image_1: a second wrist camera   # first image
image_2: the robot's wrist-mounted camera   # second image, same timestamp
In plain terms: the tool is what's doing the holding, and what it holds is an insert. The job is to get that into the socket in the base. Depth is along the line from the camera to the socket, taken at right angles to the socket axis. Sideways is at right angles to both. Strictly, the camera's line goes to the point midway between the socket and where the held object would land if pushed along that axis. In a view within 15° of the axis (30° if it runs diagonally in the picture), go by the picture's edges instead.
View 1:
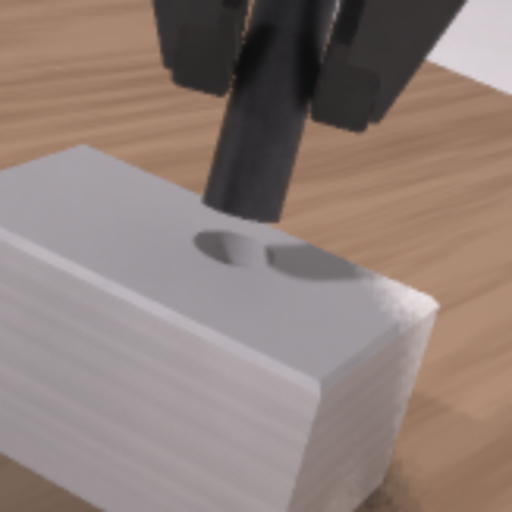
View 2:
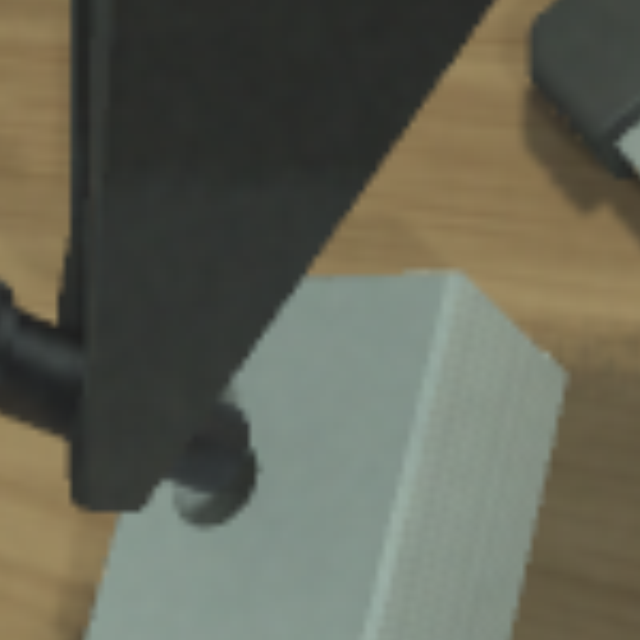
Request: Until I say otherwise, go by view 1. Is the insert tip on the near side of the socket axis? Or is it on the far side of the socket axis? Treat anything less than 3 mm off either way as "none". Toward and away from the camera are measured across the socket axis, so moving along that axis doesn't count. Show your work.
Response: View 1: leading end at (240, 211), socket at (234, 248)
View 2: leading end at (213, 447), socket at (214, 480)
Let g be the gap along the axis, d the offset away from view 1's camera, and s the offset to the right in view 1
s ≈ -0.4 mm
In view 1 it looks 4.5 mm out along the axis: 0.92 g + 0.39 d = 4.5
In view 2 it looks -2.7 mm across the axis (down is positive): 0.74 d - 0.67 s = -2.7
Solving: g = 6.6 mm, d = -4.0 mm
Answer: near side
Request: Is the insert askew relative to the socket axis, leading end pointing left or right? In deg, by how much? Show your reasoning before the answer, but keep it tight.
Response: Leading end at (240, 211)
20 mm back along its center line: (283, 48)
If it were straight, that would be at (281, 53)
The difference has a component of 0.5 px right
At about 8.64 px/mm, that's 0.5 / 8.64 = 0.1 mm
Its back end leans asin(0.1 / 20) = 0° that way
Answer: 0°
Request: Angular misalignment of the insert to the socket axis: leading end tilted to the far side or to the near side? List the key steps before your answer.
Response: If it were straight, the insert would be seen about 69° from end-on
It's seen about 80° from end-on
Its back end leans 80 - 69 = 11° to the far side, so its leading end points to the near side
Answer: near side
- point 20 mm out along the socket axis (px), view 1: (273, 98)
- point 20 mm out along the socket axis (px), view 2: (102, 408)
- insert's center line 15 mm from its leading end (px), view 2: (104, 401)
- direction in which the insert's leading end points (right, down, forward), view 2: [0.76, 0.27, 0.59]
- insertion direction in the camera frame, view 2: [0.62, 0.33, 0.71]
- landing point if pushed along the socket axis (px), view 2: (248, 470)
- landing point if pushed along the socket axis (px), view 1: (227, 260)
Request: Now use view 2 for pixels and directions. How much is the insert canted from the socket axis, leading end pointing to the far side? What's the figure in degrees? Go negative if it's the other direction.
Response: -8
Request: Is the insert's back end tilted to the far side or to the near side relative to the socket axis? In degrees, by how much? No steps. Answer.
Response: 8° to the far side
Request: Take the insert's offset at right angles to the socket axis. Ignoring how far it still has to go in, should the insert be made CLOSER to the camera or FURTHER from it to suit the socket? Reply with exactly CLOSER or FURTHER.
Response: FURTHER
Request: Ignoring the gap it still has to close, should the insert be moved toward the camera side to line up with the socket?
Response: No
